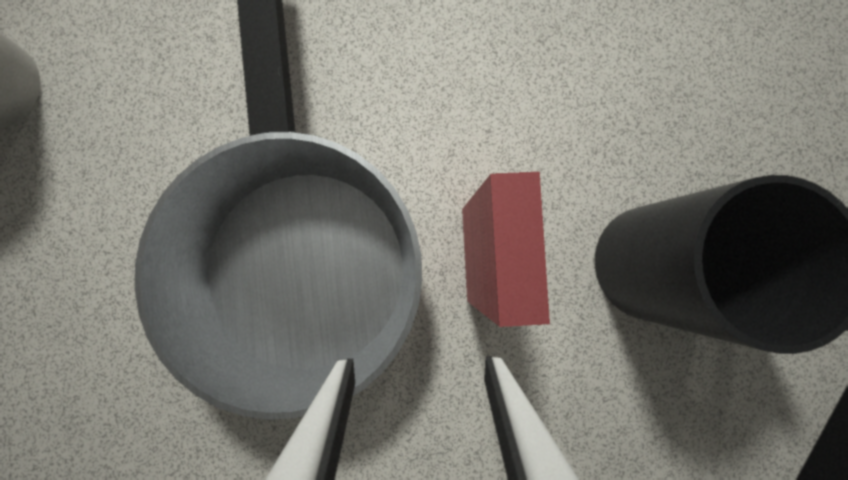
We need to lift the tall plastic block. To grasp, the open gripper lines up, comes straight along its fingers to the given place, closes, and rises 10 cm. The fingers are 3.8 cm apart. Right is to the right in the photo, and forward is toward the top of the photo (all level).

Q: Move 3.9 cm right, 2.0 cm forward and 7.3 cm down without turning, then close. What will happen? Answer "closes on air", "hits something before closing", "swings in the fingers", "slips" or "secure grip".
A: secure grip

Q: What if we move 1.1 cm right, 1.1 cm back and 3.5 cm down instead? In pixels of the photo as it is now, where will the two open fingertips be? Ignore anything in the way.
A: (399, 371) and (498, 369)
